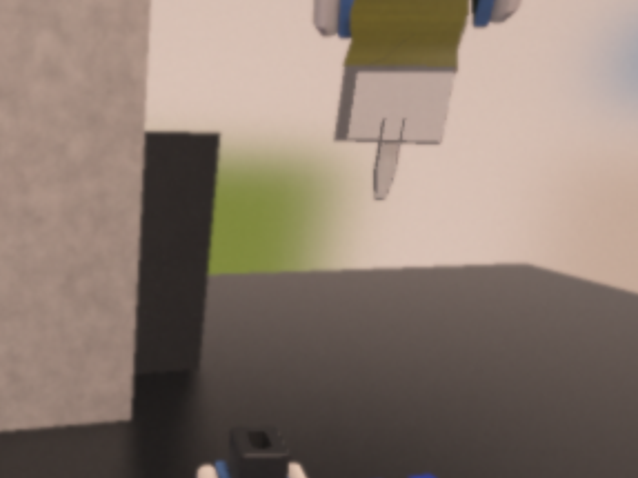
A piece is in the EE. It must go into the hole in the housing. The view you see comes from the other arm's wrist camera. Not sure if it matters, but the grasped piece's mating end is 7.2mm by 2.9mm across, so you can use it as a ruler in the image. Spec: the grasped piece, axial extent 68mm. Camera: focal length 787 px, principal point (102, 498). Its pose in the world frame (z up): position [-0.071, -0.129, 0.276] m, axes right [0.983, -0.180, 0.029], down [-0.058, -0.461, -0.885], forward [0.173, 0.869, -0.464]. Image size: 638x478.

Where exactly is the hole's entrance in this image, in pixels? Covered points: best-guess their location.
(259, 439)
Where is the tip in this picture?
(380, 199)
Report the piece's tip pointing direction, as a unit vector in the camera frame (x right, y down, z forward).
[-0.02, 0.90, 0.44]
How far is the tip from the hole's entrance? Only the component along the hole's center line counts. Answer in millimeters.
39.4 mm
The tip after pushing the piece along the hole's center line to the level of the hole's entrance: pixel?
(350, 436)
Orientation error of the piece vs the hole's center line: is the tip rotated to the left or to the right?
left
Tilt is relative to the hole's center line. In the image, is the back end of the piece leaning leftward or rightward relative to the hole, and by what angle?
Rightward, 3°
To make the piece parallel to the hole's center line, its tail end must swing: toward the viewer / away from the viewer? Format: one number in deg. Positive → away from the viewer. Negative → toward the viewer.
-2
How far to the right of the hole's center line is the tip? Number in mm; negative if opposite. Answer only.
+15.5
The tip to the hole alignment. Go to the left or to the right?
left
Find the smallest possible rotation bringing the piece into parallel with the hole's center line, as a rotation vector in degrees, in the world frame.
[1, -3, 0]
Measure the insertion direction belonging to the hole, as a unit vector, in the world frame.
[0.06, -0.01, -1.00]
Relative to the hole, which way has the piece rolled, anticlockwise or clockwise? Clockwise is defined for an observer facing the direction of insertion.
clockwise
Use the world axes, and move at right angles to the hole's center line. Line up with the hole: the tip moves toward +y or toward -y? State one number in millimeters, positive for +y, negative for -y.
+2.5
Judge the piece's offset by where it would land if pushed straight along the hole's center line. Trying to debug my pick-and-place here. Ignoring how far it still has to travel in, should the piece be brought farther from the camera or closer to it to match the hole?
Closer
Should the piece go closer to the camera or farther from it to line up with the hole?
Closer
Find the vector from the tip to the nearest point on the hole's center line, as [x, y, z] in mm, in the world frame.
[-15.9, 2.5, -0.9]
